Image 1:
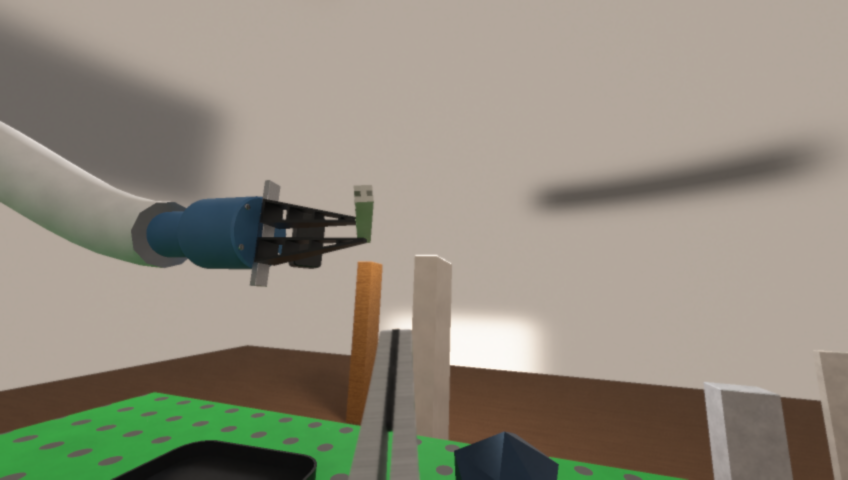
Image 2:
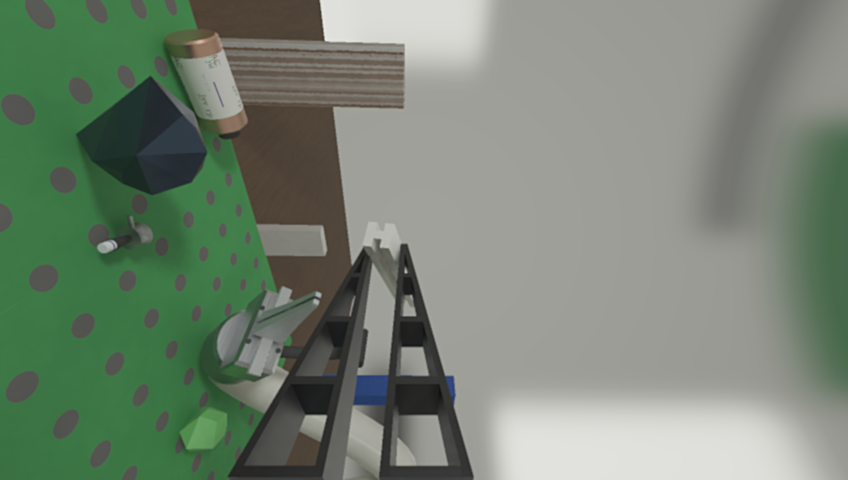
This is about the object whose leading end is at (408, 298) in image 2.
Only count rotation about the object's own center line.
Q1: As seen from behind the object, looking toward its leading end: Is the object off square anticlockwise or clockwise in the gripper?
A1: Clockwise
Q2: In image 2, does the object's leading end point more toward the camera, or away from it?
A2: Away
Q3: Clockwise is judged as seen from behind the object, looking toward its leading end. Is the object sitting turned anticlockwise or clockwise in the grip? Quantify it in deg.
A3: 9 deg clockwise
